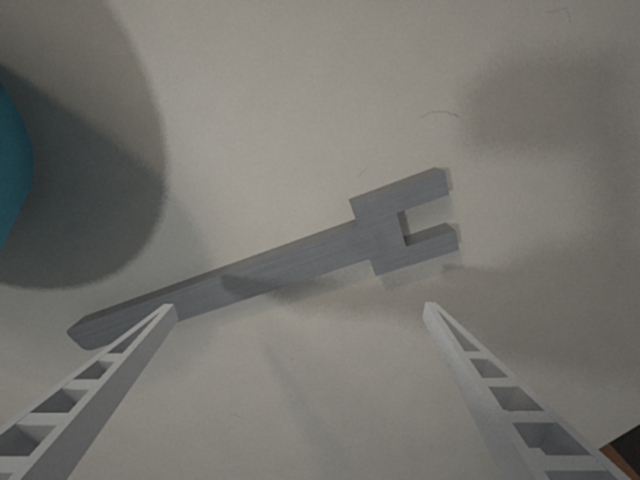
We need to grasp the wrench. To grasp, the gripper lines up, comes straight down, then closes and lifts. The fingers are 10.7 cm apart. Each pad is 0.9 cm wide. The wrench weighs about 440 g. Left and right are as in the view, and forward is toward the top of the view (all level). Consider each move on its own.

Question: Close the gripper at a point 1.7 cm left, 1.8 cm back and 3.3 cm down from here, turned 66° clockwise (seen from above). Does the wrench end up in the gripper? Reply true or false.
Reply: true

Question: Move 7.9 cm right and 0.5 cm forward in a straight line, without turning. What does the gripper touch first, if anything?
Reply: Nothing

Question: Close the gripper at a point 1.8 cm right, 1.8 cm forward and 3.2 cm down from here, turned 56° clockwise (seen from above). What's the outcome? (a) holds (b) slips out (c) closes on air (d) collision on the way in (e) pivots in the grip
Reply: e

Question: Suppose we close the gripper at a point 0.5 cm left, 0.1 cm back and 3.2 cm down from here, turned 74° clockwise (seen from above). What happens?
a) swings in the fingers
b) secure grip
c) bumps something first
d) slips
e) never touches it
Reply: b

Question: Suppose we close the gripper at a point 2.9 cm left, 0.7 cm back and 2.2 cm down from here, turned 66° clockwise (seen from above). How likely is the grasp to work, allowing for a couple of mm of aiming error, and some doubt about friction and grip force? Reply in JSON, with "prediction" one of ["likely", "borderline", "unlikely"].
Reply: {"prediction": "unlikely"}

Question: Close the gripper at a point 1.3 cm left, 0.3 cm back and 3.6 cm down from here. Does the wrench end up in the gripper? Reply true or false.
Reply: false

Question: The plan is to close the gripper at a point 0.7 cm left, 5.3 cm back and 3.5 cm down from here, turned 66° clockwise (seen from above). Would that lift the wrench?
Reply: No.

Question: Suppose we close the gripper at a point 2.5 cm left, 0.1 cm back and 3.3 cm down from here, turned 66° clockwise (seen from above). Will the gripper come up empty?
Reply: No.

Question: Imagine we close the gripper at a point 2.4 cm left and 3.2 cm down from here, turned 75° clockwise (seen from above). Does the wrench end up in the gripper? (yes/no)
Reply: yes

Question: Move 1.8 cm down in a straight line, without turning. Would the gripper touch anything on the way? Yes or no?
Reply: No
